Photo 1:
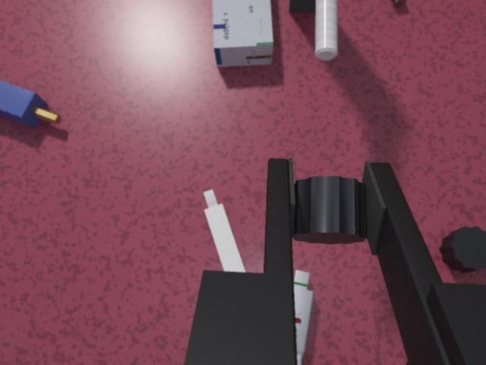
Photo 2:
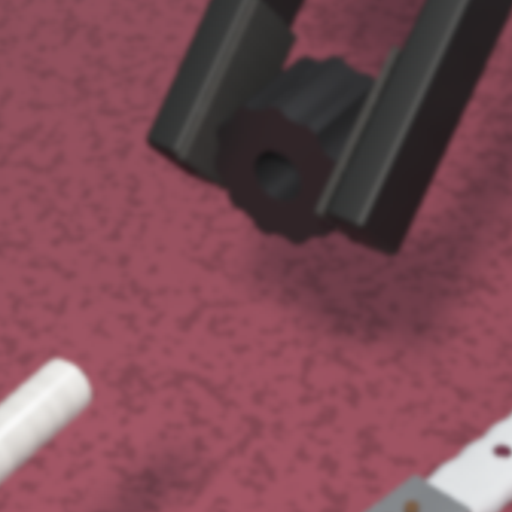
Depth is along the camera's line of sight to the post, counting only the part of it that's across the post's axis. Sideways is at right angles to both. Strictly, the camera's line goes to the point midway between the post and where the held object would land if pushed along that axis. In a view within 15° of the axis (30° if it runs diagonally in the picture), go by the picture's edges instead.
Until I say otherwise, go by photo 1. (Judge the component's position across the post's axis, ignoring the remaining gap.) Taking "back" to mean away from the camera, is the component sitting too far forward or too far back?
too far forward
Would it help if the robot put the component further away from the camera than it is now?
Yes
